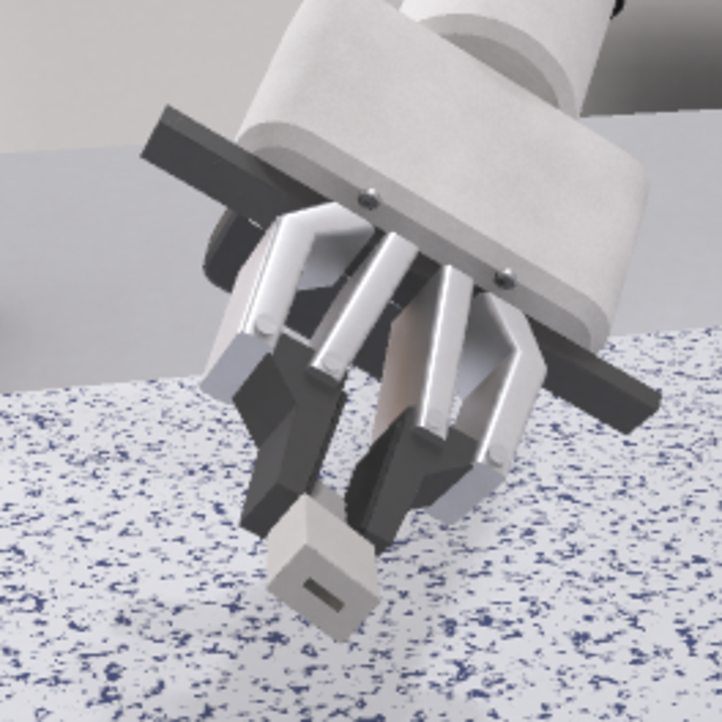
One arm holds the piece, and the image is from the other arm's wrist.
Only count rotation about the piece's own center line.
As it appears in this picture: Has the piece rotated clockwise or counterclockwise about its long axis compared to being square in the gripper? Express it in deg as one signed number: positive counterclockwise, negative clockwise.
-10
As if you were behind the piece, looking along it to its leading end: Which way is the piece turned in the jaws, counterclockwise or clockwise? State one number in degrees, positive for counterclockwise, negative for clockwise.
10
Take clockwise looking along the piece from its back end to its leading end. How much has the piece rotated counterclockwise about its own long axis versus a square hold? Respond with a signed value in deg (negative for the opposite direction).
10
